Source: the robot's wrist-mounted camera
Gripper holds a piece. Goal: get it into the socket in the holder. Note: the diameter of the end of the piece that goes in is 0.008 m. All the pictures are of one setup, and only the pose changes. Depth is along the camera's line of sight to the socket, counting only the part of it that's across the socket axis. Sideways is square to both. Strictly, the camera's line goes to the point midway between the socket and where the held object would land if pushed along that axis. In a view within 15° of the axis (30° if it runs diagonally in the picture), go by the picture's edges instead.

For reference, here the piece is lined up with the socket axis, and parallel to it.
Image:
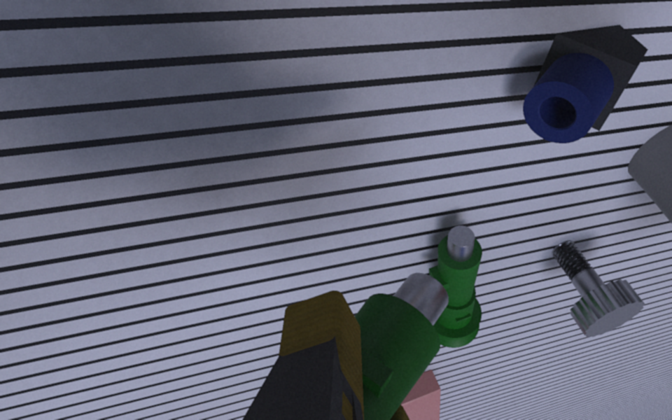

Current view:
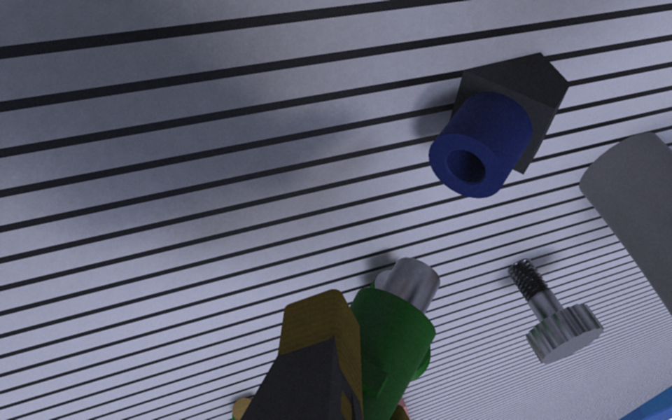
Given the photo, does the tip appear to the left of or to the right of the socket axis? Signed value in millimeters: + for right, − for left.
4
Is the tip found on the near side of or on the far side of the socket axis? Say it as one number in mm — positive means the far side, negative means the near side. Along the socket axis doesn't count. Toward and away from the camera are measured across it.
-4
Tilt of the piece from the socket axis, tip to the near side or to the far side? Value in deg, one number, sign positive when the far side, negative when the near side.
-5
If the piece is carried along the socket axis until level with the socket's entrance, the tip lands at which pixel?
(488, 167)

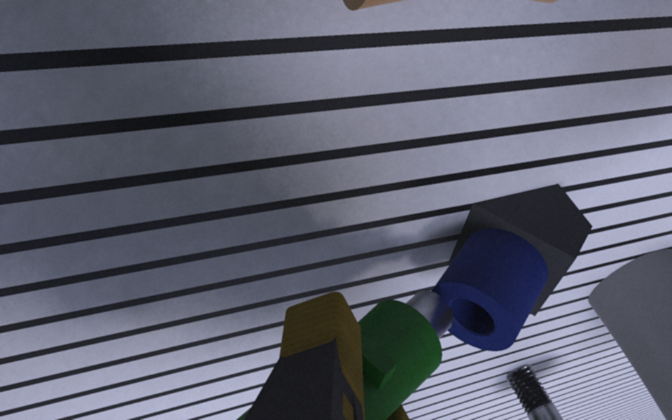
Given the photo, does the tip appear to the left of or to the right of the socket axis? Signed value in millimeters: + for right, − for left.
-6
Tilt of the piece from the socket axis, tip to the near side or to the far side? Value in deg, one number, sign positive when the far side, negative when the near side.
10
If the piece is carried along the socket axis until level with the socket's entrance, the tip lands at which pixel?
(441, 298)

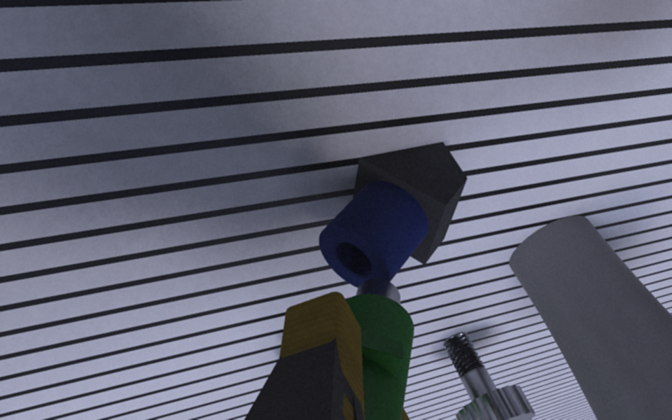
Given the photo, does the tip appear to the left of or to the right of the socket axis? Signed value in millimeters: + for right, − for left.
8
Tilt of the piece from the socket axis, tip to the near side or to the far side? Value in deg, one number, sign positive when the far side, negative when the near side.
25
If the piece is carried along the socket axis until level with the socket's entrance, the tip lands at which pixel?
(389, 281)

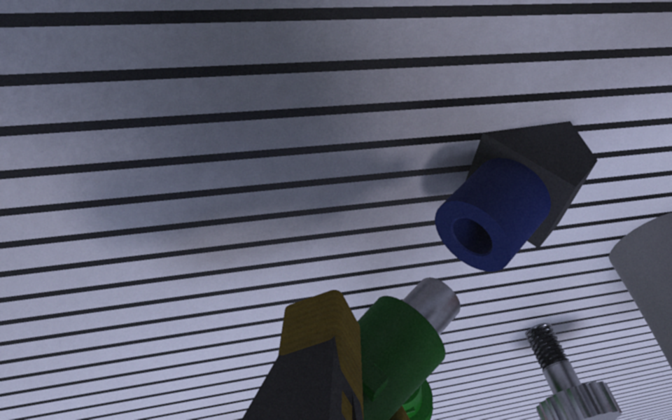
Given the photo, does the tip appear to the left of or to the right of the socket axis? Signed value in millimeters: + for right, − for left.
3
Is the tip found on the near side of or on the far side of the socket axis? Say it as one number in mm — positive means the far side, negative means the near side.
-3
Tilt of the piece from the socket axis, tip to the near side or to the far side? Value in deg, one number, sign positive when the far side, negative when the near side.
-1
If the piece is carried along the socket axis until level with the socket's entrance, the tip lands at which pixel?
(489, 240)

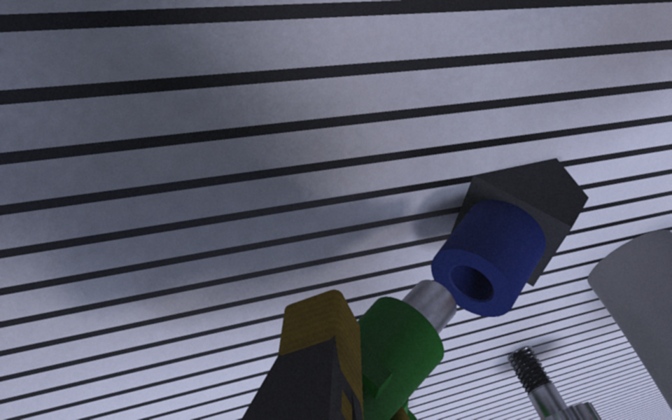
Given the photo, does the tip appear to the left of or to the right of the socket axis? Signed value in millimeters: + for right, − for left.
-3
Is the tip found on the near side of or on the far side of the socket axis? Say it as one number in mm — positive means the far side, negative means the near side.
-3
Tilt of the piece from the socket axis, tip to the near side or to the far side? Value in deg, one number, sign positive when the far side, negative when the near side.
0
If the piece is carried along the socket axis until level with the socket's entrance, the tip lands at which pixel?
(460, 264)

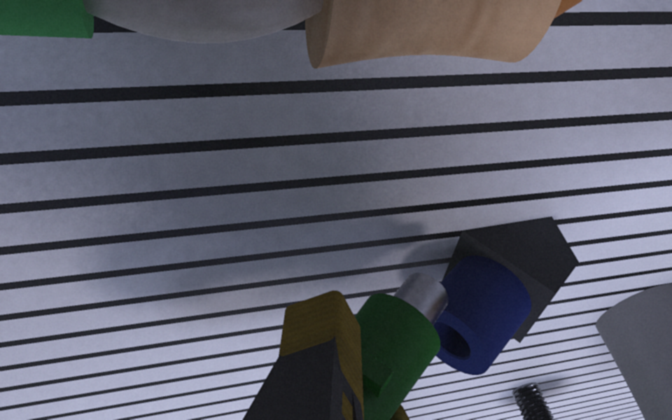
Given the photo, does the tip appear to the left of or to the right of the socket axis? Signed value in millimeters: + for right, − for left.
-8
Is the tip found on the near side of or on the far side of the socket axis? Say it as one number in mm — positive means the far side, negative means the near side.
-9
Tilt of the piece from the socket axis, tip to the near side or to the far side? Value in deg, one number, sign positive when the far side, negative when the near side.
2
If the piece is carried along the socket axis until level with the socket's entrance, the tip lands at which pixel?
(429, 287)

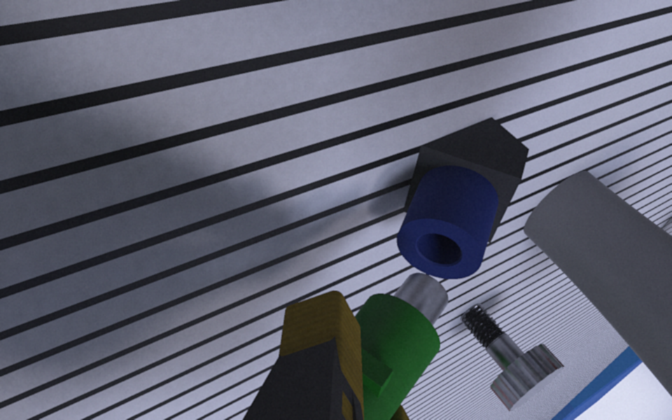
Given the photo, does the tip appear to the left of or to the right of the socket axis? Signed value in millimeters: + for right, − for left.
1
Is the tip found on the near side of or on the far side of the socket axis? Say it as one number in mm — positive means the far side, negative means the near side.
-2
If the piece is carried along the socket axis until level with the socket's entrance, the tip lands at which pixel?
(443, 245)
